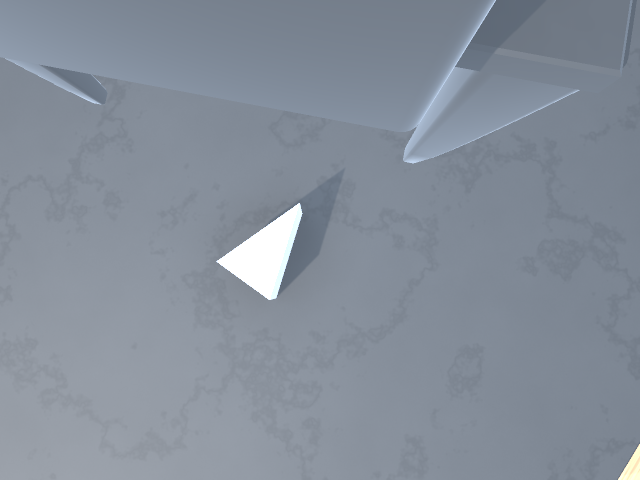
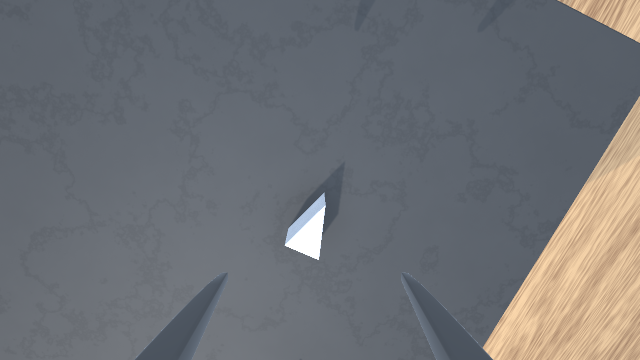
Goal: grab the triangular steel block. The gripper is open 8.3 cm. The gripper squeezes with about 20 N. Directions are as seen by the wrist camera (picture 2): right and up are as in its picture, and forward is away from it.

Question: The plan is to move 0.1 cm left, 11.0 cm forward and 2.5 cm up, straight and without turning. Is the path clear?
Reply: Yes.
